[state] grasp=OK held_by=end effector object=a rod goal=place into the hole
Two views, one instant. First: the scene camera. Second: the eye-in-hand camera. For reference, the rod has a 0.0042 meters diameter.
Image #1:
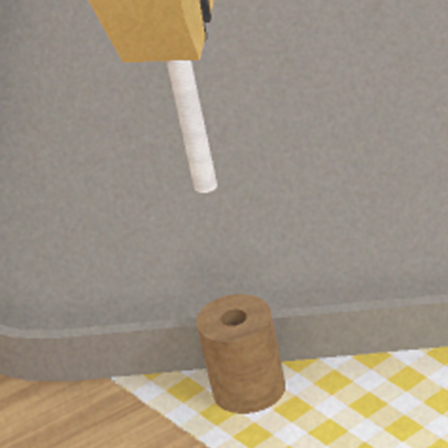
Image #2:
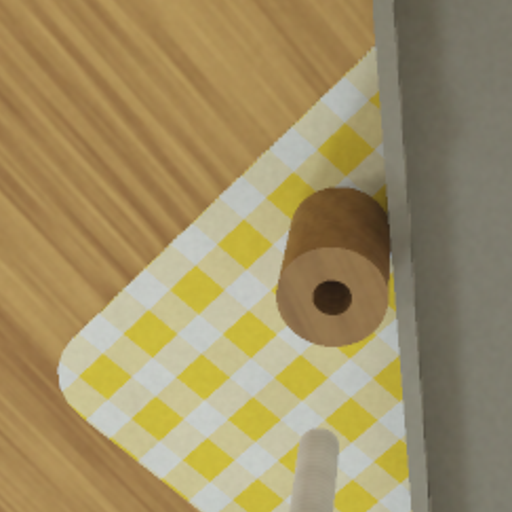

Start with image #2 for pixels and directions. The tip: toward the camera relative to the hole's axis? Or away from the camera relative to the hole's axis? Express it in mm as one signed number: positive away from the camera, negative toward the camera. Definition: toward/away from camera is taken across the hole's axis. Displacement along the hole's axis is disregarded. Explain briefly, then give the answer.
Image #2: tip at [319, 445], hole at [332, 297]
Image #1: tip at [205, 185], hole at [233, 317]
Let g be the gap along the axis, d the offset away from image #2's camera, and s the offset to the right in image #2
s ≈ 0.6 mm
In image #2 it looks 14.9 mm out along the axis: 0.5 g + 0.87 d = 14.9
In image #1 it looks 24.0 mm out along the axis: 0.79 g - 0.22 d + 0.58 s = 24.0
Solving: g = 29.9 mm, d = -0.1 mm
Final answer: -0.1
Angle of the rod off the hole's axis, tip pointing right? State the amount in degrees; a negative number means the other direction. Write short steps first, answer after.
Tip at [319, 445]
10 mm back along its center line: [311, 510]
If it were straight, that would be at [311, 510]
The difference has a component of 0.0 px right
At about 10.54 px/mm, that's 0.0 / 10.54 = 0.0 mm
Its rear end leans asin(0.0 / 10) = 0° that way
Final answer: 0
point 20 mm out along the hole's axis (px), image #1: [215, 232]
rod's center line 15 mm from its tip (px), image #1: [190, 116]
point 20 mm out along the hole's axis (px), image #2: [320, 389]
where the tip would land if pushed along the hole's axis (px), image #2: [337, 297]
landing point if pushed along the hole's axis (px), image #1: [233, 315]
